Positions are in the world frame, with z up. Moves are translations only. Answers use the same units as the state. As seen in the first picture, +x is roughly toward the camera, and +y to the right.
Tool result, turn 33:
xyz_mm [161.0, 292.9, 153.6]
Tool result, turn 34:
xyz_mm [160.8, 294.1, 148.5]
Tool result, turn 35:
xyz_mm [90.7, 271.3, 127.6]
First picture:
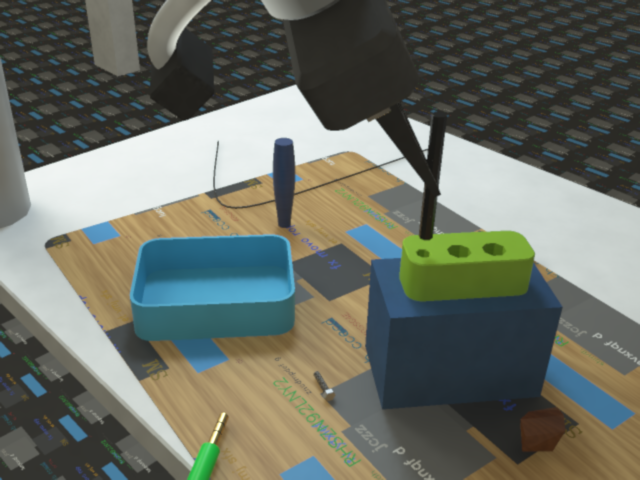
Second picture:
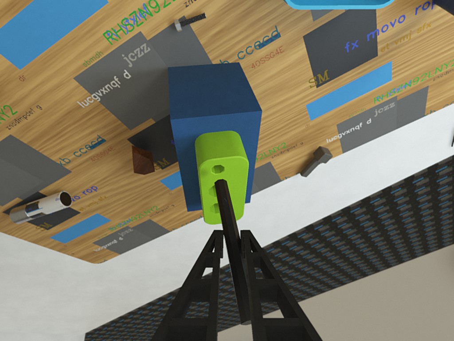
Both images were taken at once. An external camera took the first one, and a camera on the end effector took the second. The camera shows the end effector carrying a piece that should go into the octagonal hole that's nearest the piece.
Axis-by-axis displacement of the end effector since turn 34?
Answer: [-70.1, -22.8, -20.9]
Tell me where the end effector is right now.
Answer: [90.7, 271.3, 127.6]
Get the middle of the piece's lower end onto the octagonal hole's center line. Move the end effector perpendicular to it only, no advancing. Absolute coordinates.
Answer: [90.7, 271.2, 127.6]
